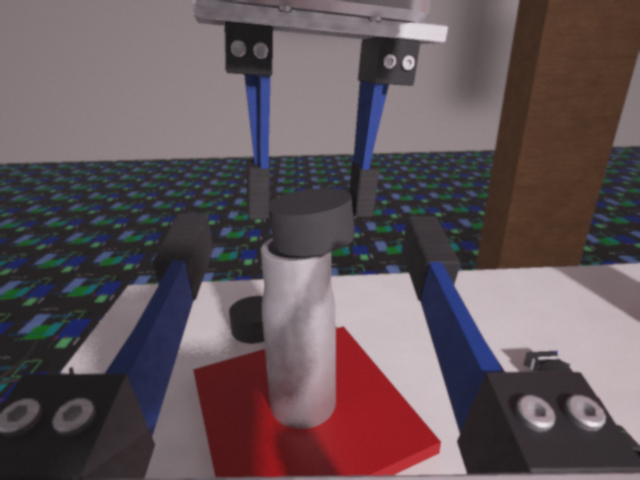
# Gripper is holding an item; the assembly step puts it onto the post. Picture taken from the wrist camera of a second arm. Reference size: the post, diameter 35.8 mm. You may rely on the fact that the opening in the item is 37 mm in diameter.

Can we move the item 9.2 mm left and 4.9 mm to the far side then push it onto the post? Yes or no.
No. Swing the item's back end 6 degrees right, pivoting on its bottom. Then make that move, and slide it straight on.
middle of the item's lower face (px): [314, 238]
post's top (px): [296, 245]
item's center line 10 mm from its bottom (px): [311, 219]
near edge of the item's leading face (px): [315, 255]
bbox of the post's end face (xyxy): [262, 233, 329, 260]
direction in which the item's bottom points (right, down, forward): [0.12, 0.91, 0.39]
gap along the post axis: 5.9 mm
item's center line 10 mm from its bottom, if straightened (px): [313, 219]
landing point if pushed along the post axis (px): [314, 249]
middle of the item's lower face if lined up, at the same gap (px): [295, 235]
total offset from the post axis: 10.4 mm
